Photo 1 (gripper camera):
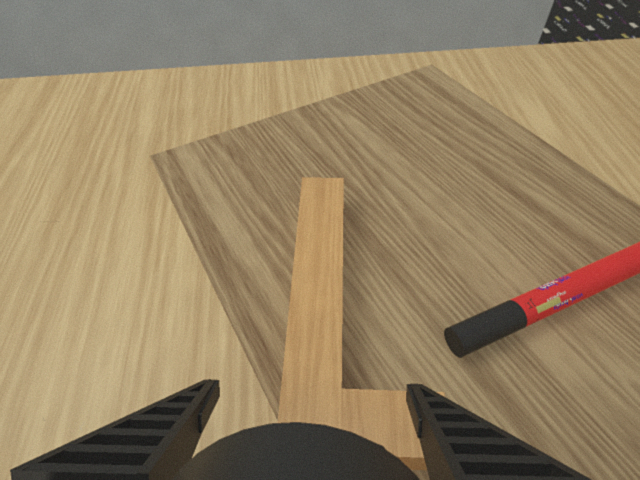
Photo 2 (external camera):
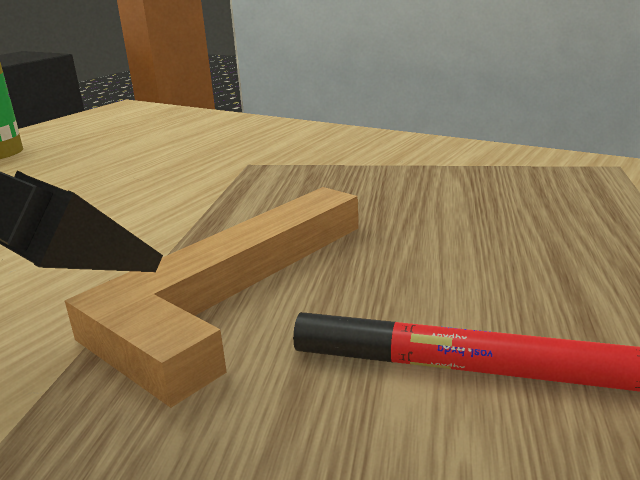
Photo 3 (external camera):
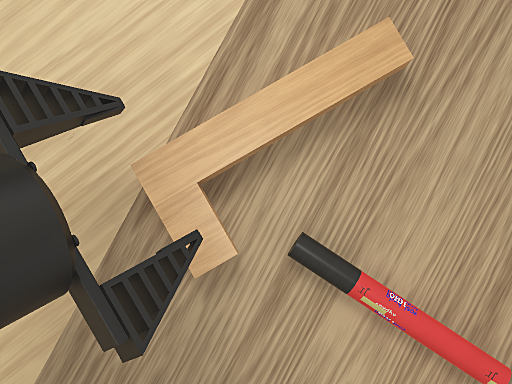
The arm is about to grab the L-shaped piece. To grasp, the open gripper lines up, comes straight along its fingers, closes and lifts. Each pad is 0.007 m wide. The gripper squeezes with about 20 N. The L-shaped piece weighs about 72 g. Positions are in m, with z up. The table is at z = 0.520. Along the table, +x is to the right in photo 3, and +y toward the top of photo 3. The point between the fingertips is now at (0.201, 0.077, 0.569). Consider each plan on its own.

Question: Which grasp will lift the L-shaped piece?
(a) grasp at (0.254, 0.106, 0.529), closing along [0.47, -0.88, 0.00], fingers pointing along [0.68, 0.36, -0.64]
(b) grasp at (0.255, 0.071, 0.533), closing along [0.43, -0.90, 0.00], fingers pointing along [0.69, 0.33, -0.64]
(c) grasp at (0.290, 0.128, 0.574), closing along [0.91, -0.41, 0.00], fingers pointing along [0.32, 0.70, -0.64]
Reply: (a)

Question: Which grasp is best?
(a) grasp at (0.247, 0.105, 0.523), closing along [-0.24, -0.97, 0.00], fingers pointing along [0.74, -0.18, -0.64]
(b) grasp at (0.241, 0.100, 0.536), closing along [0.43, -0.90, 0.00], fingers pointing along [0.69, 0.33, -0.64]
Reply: (b)

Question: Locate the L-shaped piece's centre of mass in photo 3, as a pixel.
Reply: (256, 139)

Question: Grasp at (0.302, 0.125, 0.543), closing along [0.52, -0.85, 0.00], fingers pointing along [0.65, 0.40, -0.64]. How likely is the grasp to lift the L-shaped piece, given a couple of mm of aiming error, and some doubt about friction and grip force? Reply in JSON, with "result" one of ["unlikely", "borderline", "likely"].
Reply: {"result": "borderline"}

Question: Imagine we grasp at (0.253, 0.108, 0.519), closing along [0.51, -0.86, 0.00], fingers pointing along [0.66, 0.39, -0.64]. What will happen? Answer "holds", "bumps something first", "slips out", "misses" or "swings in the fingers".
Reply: bumps something first

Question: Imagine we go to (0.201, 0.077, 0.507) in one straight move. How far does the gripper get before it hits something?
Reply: About 0.027 m
